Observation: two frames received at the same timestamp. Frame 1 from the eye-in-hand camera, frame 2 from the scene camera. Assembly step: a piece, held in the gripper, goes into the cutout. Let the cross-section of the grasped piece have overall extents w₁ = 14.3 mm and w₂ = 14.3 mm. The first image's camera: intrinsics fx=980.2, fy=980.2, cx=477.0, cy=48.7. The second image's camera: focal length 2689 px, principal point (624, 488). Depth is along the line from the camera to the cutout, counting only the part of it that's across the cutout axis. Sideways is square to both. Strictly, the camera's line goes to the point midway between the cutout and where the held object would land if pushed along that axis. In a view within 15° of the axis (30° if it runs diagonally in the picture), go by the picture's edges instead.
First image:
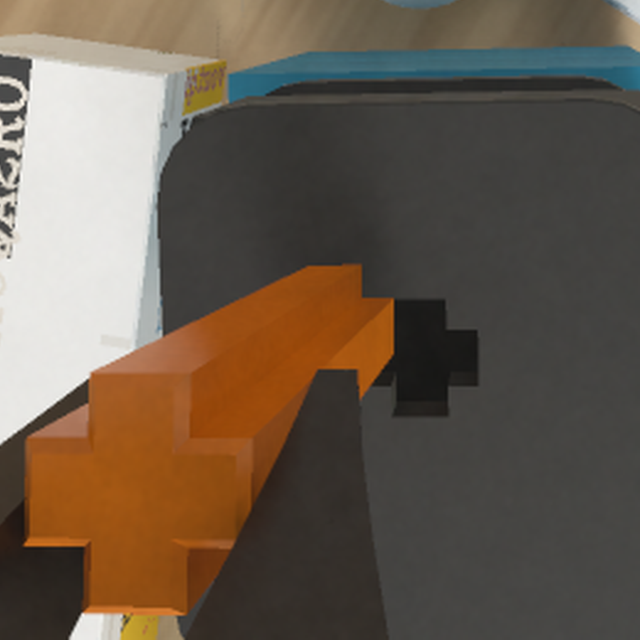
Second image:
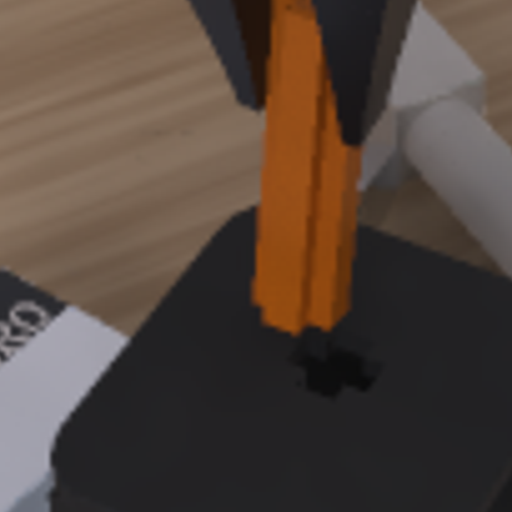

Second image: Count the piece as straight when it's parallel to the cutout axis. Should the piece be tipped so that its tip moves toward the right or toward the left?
Its tip should move toward the right.

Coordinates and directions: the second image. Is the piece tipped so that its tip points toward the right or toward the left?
Its tip points toward the left.

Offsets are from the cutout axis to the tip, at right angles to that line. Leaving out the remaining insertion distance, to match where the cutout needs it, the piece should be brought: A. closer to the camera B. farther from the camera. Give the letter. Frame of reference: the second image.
A

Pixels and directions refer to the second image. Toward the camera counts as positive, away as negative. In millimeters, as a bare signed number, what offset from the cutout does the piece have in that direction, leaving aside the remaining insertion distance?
-9

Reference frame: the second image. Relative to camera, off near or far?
Far

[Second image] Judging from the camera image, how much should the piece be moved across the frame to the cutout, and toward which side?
6 mm toward the right

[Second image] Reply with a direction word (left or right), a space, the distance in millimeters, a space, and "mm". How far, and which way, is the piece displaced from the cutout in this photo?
left 6 mm

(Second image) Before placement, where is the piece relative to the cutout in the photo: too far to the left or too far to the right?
It's too far to the left.

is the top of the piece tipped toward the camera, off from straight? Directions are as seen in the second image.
no

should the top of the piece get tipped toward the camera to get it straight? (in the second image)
yes

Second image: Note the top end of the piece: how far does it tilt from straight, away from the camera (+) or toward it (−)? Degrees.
9°
